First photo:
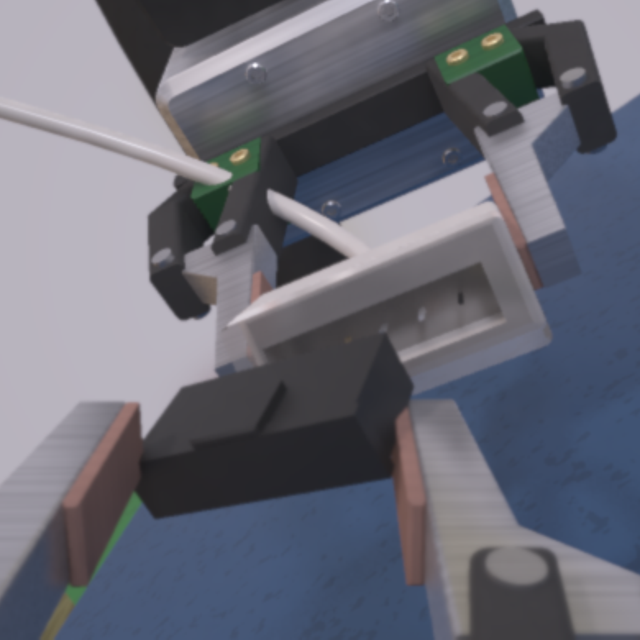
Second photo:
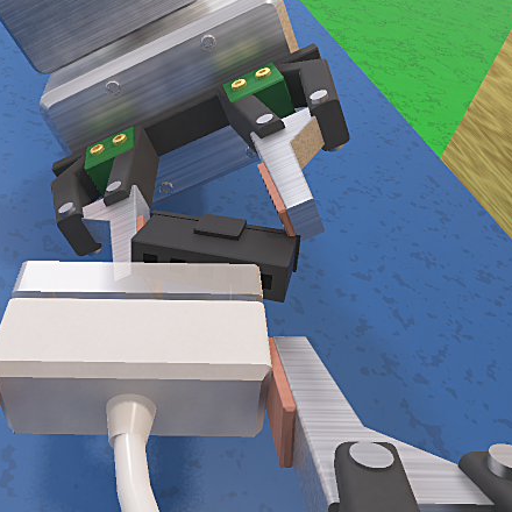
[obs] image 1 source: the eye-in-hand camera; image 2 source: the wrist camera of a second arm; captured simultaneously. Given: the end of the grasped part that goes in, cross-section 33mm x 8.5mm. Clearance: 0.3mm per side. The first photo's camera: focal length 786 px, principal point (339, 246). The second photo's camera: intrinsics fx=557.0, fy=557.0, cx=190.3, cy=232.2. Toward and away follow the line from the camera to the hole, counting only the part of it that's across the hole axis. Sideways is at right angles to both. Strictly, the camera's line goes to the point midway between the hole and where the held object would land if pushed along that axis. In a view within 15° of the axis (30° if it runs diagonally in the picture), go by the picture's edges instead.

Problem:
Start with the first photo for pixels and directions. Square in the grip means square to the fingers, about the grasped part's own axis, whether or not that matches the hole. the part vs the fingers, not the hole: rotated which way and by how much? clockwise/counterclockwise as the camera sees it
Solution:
counterclockwise, 28°
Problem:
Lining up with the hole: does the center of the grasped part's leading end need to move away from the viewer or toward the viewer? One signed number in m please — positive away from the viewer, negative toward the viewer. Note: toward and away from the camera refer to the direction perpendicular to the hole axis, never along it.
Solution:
-0.009
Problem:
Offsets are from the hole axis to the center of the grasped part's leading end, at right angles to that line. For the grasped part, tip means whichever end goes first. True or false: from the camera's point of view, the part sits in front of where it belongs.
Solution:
False
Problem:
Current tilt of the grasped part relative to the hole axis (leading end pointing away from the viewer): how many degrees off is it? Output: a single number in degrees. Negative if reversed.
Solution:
-22
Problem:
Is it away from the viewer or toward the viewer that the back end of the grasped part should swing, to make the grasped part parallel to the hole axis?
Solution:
toward
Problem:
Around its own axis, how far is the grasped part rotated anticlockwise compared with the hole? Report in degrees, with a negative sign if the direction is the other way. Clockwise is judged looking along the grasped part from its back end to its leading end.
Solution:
0
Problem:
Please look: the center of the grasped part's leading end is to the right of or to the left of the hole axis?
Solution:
left
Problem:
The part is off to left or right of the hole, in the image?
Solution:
Left
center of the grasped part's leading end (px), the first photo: (292, 385)
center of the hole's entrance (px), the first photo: (381, 336)
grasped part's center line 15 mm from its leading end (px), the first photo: (249, 463)
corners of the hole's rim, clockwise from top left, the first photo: (262, 349), (480, 261), (506, 321), (288, 405)
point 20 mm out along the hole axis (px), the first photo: (365, 380)
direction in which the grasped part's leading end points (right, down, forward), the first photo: [0.29, -0.47, 0.84]
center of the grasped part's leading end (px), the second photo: (205, 271)
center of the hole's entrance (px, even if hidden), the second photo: (142, 299)
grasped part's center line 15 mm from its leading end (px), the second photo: (222, 241)
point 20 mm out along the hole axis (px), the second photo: (149, 233)
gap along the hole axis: 0.008 m
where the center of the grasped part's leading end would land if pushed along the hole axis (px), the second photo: (205, 300)
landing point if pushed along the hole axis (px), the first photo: (303, 366)
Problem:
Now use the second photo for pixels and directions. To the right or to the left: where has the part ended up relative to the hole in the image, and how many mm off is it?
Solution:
To the right, 12 mm
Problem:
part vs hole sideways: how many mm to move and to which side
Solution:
12 mm, left
